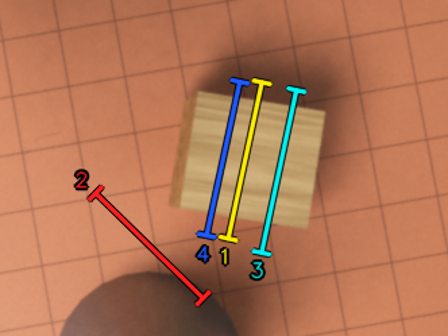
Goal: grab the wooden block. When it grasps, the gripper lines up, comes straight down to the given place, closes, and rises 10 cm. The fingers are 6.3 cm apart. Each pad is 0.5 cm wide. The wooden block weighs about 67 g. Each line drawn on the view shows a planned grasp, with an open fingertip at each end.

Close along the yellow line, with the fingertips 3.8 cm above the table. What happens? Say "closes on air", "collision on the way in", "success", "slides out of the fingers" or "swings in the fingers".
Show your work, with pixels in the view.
Open fingertips: (228, 238) and (261, 82)
Way in: clear.
The fingers overlap it by 1.2 cm from their tips.
Width at the pads: 4.5 cm
Once gripped, the pads press on it head-on.
Weight: about 67 g
Center of mass: (241, 161), 0.2 cm horizontally from the middle of where it's gripped
The pads can hold that.
Answer: success
